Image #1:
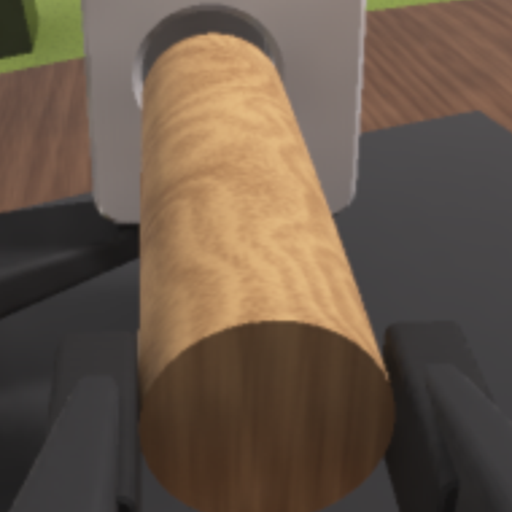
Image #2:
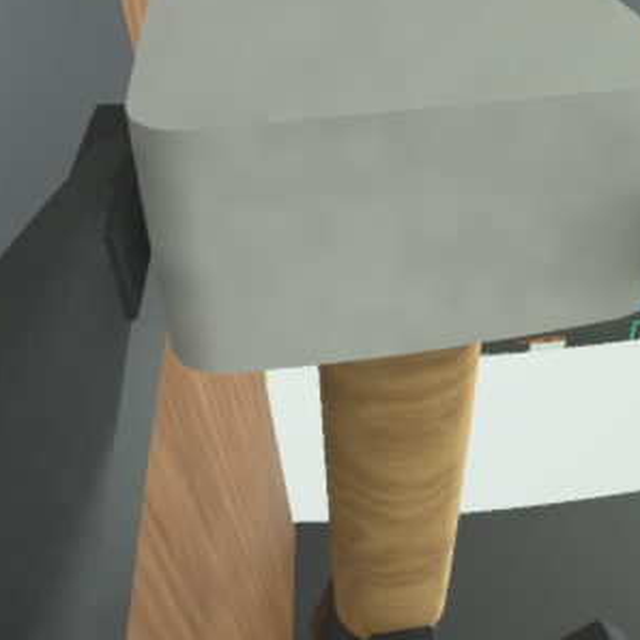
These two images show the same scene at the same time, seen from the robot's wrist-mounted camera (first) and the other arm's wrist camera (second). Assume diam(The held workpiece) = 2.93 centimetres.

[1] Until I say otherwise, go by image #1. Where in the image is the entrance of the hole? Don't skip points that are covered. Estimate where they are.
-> (208, 77)
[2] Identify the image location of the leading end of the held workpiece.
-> (212, 101)
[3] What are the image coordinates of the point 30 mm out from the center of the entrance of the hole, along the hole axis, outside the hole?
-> (218, 127)
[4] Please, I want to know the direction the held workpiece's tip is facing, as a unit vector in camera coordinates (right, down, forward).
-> [-0.01, -0.54, 0.84]
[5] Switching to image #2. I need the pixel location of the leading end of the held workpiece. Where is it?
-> (399, 312)
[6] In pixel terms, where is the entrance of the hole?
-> (400, 238)
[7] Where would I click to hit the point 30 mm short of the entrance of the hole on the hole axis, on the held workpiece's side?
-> (396, 366)
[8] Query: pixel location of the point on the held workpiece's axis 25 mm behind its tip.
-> (396, 405)
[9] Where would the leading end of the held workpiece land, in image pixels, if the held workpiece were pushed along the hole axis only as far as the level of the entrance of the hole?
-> (400, 239)
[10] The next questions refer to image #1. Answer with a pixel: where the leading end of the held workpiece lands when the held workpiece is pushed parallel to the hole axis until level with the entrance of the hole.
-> (208, 76)
